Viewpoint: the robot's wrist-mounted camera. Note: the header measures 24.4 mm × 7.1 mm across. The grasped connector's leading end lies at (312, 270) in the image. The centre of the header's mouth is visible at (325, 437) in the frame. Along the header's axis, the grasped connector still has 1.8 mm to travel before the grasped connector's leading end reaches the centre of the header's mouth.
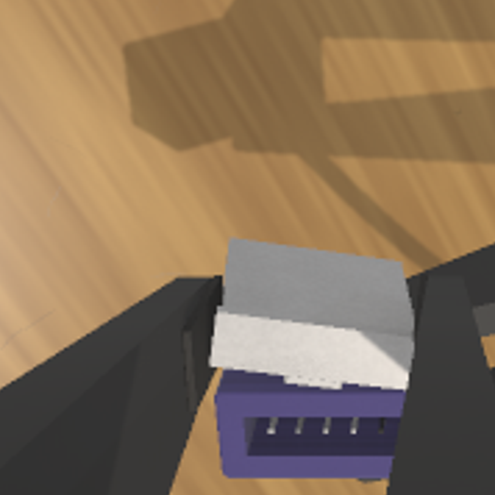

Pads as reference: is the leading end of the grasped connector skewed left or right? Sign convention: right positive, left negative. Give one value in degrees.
-7.8
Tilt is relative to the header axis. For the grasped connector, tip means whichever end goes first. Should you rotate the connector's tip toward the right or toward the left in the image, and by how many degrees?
Toward the right, 6.8°
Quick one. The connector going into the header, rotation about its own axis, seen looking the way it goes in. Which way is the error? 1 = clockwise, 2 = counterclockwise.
1
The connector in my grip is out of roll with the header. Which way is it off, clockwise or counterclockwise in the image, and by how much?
Clockwise, by 11.9°.
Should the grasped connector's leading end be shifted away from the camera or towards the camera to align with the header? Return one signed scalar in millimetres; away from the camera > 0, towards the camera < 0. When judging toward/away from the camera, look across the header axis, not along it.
28
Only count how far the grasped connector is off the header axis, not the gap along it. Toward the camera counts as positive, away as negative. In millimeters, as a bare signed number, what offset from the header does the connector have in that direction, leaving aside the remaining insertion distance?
28
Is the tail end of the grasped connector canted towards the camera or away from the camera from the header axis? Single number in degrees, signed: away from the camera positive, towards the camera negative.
-4.8
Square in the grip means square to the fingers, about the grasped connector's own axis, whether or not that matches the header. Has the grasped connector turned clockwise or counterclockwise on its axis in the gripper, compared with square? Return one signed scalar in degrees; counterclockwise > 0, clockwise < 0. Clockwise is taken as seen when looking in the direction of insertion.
-11.7
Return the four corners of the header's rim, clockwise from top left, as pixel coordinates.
(242, 417), (404, 416), (406, 456), (246, 456)
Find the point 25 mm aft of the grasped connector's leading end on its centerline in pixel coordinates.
(317, 345)
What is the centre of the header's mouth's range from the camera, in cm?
20.3 cm
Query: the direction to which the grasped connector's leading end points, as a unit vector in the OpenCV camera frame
[-0.12, -0.42, 0.90]
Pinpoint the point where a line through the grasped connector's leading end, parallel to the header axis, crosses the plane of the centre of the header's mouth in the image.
(314, 265)
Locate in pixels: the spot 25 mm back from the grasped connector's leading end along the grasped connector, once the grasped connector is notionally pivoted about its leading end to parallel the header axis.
(290, 356)
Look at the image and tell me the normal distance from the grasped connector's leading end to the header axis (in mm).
29 mm
